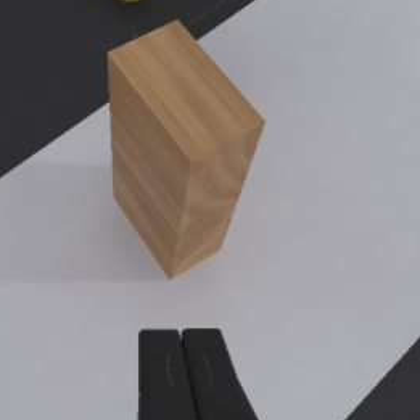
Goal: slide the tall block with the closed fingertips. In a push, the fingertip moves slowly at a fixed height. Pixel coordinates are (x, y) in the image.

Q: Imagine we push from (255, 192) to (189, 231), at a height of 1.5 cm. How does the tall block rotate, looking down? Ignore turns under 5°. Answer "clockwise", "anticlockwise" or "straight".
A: clockwise

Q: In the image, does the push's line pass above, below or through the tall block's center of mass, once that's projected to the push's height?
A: Below it

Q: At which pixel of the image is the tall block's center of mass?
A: (173, 167)

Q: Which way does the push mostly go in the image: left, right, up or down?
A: left
